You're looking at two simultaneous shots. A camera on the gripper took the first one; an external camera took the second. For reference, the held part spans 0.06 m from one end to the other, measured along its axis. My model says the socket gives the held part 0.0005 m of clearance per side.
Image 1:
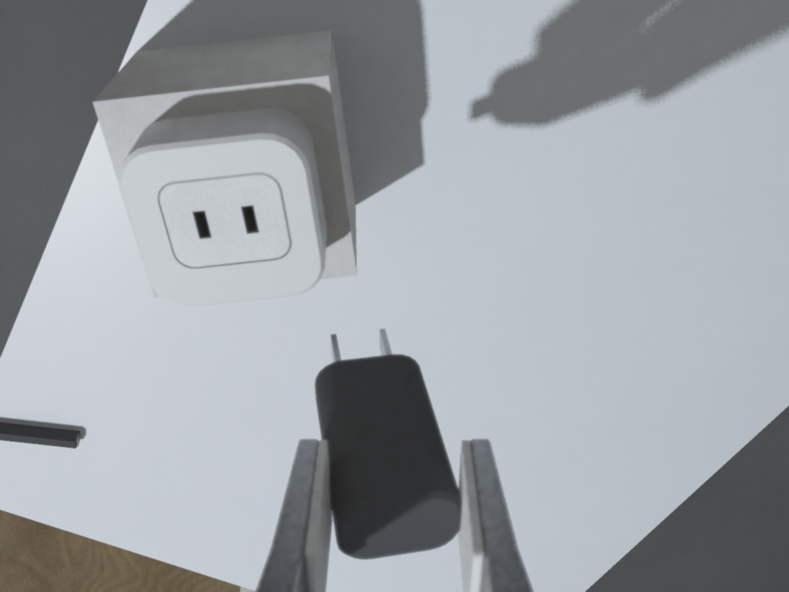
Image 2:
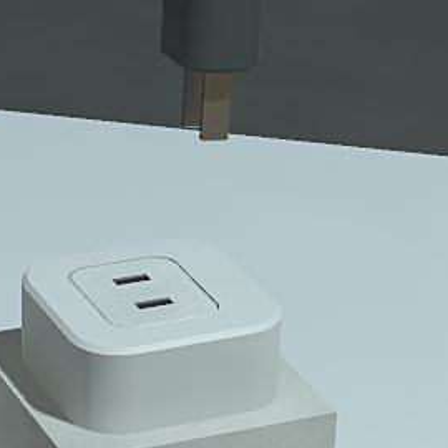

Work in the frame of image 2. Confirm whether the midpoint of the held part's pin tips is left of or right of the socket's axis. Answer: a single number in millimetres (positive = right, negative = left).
13
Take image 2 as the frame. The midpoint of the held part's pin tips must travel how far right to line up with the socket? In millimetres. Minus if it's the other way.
-13
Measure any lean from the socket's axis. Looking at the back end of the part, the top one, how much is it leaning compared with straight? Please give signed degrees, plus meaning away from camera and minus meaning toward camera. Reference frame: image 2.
+8.5°
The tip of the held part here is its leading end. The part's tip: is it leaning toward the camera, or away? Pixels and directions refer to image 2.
toward
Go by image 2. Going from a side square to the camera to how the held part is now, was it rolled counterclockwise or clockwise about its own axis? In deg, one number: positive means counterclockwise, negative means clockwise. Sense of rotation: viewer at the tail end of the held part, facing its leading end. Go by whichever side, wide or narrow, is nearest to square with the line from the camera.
19.4
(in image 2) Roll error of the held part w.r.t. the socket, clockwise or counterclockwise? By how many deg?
Clockwise, 5.5 degrees
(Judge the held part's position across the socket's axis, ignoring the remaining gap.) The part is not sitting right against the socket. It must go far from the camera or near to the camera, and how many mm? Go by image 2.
Near to the camera, by 40 mm.
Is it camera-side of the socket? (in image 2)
No.
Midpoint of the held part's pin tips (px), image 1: (357, 339)
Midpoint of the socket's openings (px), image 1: (226, 222)
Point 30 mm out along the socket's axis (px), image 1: (208, 281)
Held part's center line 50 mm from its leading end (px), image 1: (392, 491)
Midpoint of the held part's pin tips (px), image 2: (204, 133)
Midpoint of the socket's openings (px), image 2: (142, 291)
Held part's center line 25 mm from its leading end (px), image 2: (210, 22)
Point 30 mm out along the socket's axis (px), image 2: (145, 162)
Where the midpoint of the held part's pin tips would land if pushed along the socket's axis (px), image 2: (201, 217)
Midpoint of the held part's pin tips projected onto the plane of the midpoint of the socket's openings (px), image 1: (357, 297)
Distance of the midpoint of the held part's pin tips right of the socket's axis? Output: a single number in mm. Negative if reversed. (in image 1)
38
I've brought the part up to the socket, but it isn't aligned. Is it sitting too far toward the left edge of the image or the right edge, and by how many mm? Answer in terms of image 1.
The right edge, 38 mm
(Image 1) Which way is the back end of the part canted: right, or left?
It's canted right.
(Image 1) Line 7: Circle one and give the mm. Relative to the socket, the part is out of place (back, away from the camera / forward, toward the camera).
Back, away from the camera, 18 mm
